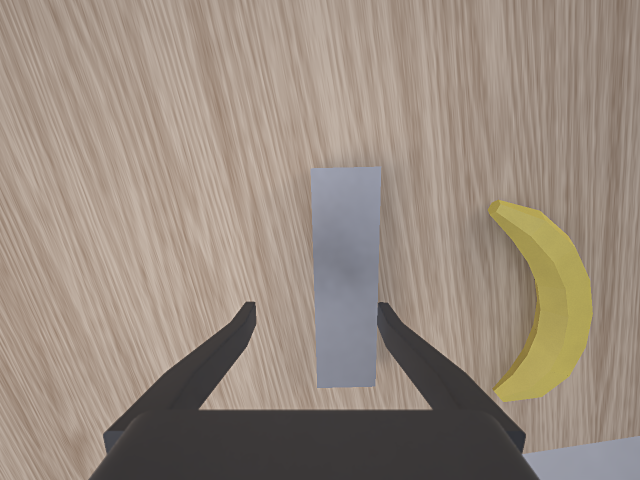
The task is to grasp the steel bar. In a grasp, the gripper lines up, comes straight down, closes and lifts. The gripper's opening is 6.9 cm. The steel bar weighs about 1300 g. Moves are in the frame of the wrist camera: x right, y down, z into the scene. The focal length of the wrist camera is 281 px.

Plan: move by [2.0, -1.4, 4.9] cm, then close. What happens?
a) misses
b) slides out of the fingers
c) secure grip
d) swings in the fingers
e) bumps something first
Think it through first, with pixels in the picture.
Open fingertips: [298, 276] and [391, 277]
Their height above the table: 0.5 cm
Way in: clear.
The fingers overlap it by 2.0 cm from their tips.
Width at the pads: 4.3 cm
Once gripped, the pads press on it head-on.
Weight: about 1300 g
Center of mass: [344, 281], 0.1 cm horizontally from the middle of where it's gripped
The pads can hold that.
Answer: c
